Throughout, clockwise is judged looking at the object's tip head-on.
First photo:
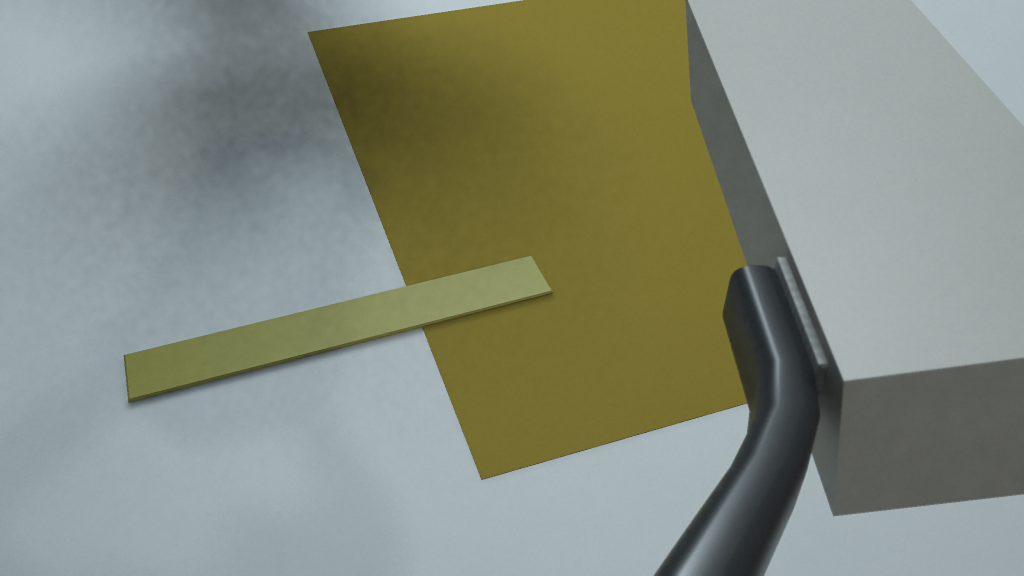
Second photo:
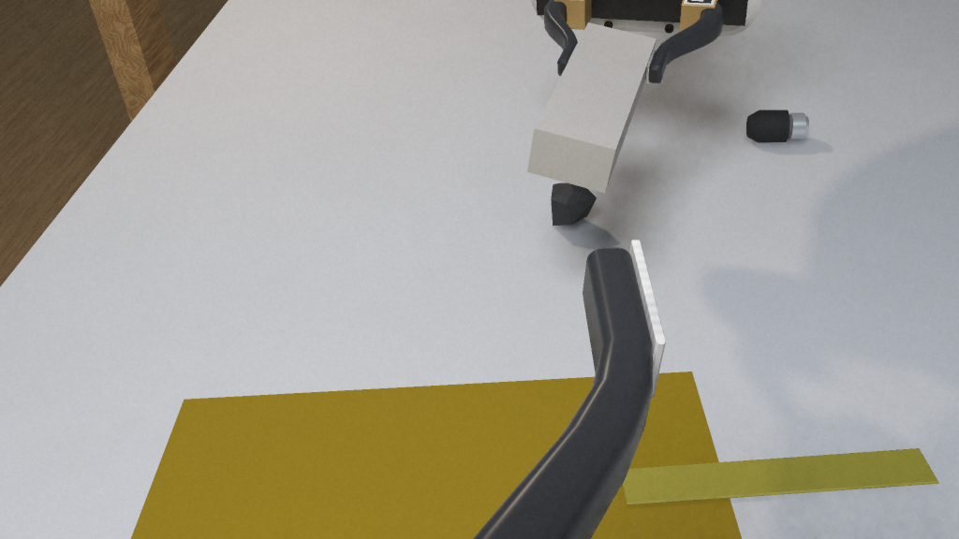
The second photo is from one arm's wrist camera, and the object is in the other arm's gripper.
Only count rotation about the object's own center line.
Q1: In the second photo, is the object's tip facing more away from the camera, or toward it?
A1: Toward
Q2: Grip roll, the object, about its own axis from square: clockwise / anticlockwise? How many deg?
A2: Clockwise, 11°
